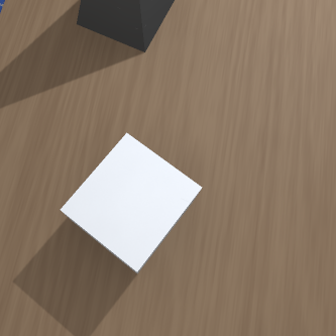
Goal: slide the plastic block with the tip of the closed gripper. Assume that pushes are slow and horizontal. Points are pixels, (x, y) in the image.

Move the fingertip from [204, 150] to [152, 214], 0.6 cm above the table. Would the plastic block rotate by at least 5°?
Yes
